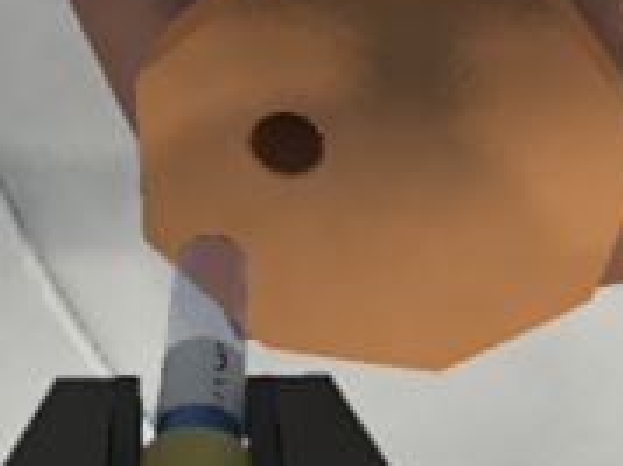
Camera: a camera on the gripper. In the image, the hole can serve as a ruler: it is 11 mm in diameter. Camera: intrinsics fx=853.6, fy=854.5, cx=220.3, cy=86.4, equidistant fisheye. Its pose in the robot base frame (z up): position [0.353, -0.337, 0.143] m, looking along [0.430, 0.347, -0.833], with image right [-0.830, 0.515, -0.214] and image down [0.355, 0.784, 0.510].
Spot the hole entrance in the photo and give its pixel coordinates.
(286, 146)

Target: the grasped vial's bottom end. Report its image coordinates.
(212, 259)

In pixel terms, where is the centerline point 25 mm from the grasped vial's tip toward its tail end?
(199, 424)

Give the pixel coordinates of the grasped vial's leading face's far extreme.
(206, 283)

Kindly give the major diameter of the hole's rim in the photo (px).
75 px

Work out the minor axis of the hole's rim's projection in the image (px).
61 px

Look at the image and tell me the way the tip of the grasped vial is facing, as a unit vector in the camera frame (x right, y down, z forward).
[0.04, -0.45, 0.89]

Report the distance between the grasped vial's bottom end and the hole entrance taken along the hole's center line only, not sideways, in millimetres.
30 mm

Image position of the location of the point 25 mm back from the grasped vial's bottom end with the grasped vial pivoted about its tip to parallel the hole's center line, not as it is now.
(153, 432)

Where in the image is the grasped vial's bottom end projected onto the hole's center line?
(247, 292)

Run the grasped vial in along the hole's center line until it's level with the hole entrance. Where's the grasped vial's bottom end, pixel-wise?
(259, 117)

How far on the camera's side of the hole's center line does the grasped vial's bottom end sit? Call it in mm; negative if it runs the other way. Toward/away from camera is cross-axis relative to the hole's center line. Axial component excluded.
4

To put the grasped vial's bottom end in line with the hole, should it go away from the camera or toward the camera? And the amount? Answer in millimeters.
away, 4 mm

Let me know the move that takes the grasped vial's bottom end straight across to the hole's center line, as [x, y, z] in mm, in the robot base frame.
[-1.2, 6.0, 0.0]

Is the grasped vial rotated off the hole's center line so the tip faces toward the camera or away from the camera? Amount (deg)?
away, 7°

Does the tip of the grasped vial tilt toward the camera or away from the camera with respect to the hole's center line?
away

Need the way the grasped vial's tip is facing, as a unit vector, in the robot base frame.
[0.19, -0.02, -0.98]

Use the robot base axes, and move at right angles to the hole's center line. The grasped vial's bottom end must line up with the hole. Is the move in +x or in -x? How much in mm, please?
-x, 1 mm

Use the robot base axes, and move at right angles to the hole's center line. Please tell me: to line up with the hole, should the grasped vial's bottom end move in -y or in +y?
+y

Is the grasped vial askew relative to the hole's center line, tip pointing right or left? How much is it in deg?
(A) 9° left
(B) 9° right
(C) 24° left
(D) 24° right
A

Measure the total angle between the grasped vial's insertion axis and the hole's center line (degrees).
11°
